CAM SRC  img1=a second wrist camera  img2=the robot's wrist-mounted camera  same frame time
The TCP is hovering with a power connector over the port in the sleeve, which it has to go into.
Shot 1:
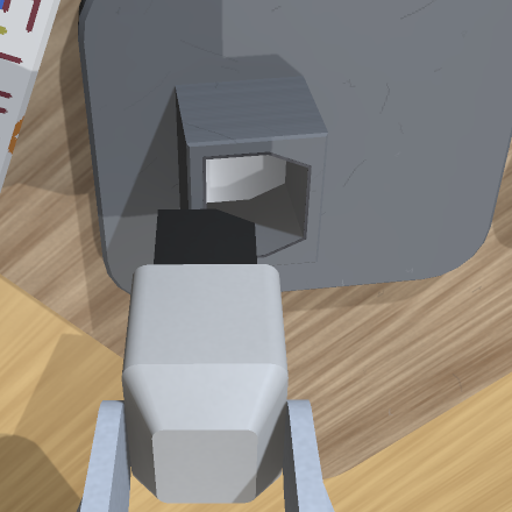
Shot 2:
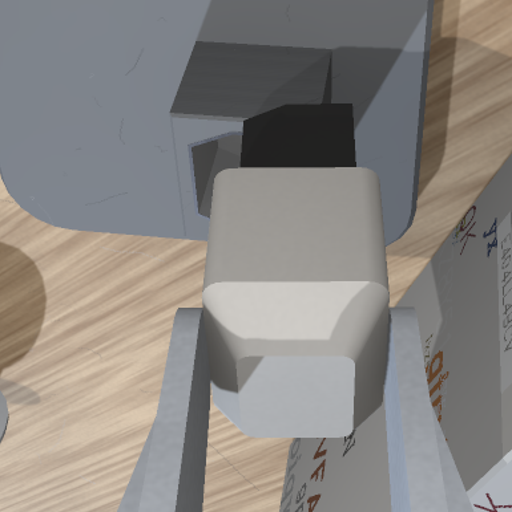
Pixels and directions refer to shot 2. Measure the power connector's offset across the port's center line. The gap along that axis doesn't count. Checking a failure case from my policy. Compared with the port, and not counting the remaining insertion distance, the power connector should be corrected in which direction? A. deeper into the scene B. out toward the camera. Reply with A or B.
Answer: A
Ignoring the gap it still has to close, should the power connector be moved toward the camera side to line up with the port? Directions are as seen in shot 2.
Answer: No
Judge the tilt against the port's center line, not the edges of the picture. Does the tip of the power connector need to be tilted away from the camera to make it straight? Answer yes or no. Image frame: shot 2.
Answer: no
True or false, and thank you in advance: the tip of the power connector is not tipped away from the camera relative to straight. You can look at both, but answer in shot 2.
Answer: False
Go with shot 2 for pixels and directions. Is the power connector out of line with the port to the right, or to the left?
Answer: right
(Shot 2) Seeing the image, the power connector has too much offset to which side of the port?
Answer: The right
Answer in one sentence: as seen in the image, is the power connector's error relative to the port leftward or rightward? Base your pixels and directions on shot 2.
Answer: Its error is rightward.
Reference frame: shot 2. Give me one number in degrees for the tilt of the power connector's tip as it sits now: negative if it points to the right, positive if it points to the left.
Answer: +7°
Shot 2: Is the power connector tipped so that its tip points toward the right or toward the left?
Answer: Its tip points toward the left.
